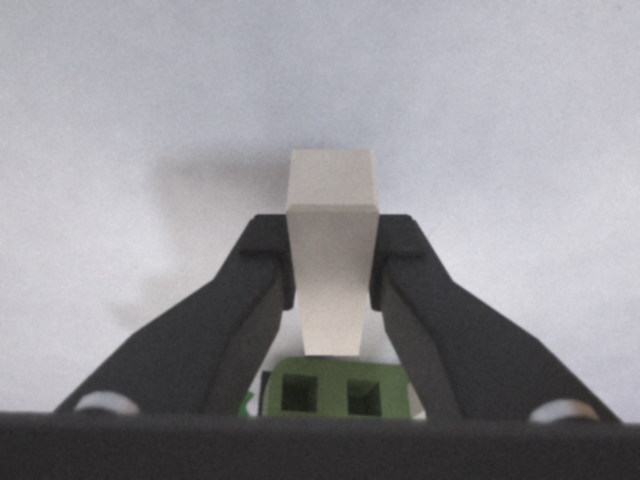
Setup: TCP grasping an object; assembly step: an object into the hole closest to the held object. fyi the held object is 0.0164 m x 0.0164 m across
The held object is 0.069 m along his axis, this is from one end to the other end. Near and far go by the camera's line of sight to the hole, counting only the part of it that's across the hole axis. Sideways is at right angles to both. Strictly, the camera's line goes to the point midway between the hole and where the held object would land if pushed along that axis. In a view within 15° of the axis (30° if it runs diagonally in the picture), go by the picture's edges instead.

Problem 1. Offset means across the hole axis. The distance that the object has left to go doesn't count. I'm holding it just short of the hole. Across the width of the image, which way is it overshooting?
To the left.
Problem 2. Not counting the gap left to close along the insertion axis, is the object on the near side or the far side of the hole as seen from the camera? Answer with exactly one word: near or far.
near
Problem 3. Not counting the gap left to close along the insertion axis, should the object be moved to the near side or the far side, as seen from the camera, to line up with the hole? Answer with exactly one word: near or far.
far
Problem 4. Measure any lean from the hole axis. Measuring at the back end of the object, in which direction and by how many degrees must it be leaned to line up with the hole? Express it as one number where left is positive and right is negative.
-12°
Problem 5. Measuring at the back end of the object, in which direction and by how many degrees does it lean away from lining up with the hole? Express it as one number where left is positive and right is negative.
+12°
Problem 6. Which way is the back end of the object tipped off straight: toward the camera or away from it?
The back end is tipped toward the camera.
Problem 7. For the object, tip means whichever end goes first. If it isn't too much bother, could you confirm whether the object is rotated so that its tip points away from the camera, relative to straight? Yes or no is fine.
Yes
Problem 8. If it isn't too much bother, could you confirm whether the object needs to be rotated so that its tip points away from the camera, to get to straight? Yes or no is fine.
No
